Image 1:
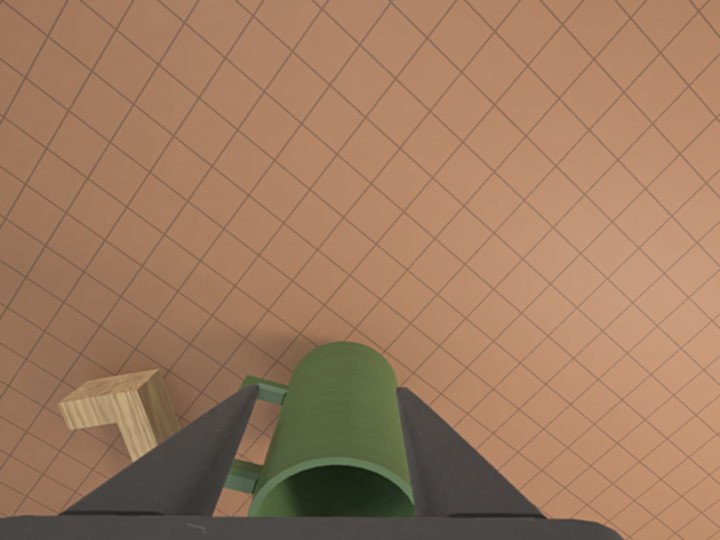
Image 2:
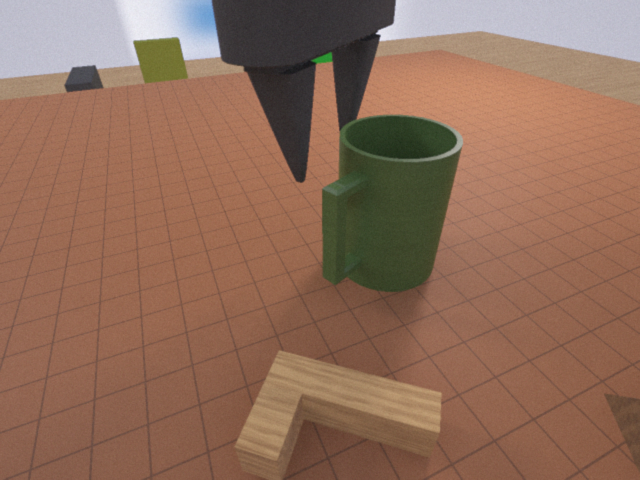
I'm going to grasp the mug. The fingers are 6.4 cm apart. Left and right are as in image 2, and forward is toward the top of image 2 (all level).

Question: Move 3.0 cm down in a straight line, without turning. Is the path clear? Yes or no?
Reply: Yes
